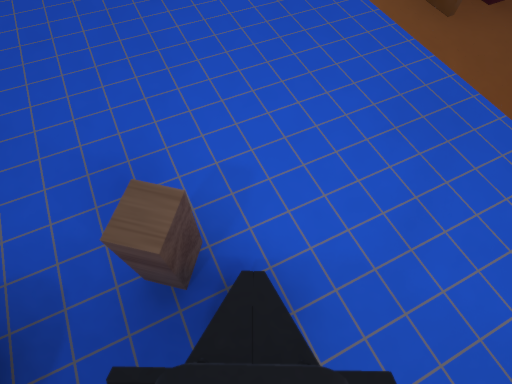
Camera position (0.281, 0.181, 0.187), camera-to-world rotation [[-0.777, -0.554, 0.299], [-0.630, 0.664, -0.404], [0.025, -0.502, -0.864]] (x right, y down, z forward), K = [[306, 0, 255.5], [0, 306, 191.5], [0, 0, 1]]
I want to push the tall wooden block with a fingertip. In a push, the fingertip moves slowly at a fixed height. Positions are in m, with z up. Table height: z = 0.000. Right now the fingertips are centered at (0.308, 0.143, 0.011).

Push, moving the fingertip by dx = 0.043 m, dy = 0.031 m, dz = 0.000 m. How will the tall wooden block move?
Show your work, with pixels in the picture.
The push goes from (252, 276) to (159, 270).
In the picture, it goes mostly left.
The center of mass is at (162, 241). Projected to the push's height, it's at (171, 254).
The push's line passes below the center of mass.
Pushing left, below the center of mass, turns it clockwise.
Answer: It slides, and turns clockwise by about 50° (seen from above).

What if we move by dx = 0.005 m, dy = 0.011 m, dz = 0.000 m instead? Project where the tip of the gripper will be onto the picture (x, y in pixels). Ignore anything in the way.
(233, 284)
